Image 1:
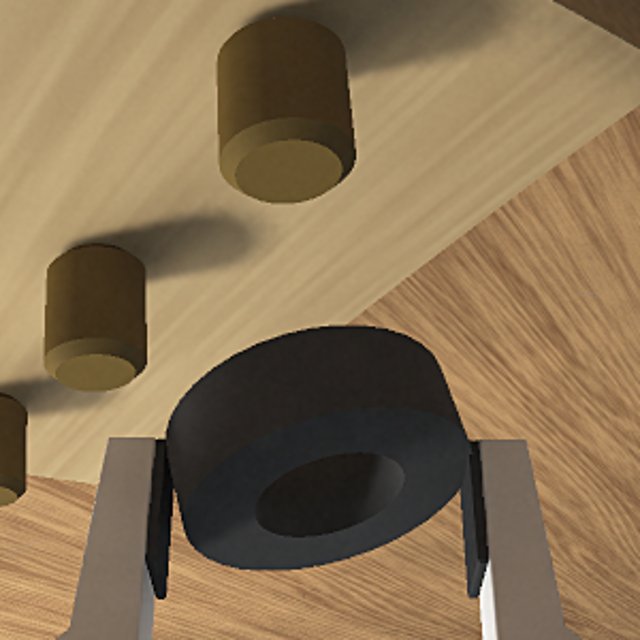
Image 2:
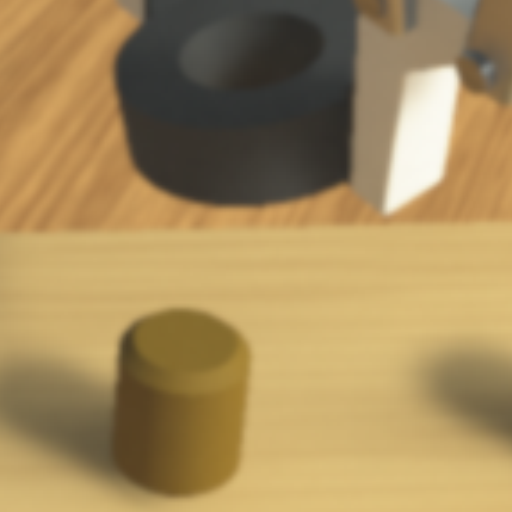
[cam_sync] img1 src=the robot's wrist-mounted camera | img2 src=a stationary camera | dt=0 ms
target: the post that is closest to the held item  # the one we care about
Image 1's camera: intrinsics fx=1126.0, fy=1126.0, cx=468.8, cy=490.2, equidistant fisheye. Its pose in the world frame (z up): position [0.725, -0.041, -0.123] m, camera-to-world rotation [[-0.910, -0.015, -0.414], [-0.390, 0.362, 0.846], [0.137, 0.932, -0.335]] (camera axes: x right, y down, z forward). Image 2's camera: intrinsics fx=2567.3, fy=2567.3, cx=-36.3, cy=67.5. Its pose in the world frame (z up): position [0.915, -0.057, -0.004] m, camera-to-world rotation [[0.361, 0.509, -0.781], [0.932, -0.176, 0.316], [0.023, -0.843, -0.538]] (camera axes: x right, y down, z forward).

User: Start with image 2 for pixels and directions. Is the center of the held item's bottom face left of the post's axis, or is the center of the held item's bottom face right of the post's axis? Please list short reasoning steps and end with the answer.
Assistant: Leading end at (265,128), post at (185,339)
Gap along the axis ≈ 27.8 mm
Pushed straight on, it lands at (246,310)
Its miss has a component of 57.9 px right
Scale that way ≈ 7.97 px/mm
Offset = 57.9 / 7.97 = 7.3 mm
Answer: right
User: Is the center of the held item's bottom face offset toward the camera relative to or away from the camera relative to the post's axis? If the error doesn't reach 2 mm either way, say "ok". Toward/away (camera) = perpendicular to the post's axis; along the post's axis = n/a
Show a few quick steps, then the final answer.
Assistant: Image 2: leading end at (265,128), post at (185,339)
Image 1: leading end at (305,416), post at (288,173)
Let g be the gap along the axis, d the offset away from image 2's camera, and s the offset to the right in image 2
s ≈ 7.3 mm
In image 2 it looks 26.4 mm out along the axis: 0.78 g + 0.62 d - 0.01 s = 26.4
In image 1 it looks -0.3 mm across the axis (right is positive): 0.68 d - 0.73 s = -0.3
Solving: g = 28.1 mm, d = 7.4 mm
Answer: away
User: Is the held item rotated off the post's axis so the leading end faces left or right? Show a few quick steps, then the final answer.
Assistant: Leading end at (265,128)
10 mm back along its center line: (253,59)
If it were straight, that would be at (272,59)
The difference has a component of 19.3 px left
At about 8.43 px/mm, that's 19.3 / 8.43 = 2.3 mm
Its back end leans asin(2.3 / 10) = 13° that way, so its leading end points right
Answer: right
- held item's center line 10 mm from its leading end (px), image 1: (327,487)
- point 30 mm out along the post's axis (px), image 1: (306,395)
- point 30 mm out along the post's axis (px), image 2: (203,141)
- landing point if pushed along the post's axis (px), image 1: (289,221)
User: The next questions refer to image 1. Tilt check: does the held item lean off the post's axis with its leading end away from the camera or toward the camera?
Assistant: away
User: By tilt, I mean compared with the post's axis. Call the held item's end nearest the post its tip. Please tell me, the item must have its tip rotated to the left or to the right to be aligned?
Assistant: To the right.
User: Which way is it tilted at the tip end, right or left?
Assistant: left
